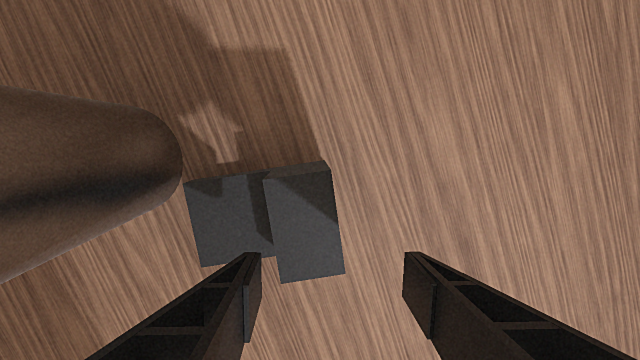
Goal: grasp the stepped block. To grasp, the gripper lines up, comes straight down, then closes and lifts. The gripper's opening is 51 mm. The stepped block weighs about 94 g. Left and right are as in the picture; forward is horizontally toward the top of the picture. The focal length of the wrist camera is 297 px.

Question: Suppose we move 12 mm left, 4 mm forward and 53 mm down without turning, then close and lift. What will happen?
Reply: It's held firmly, and lifts cleanly.
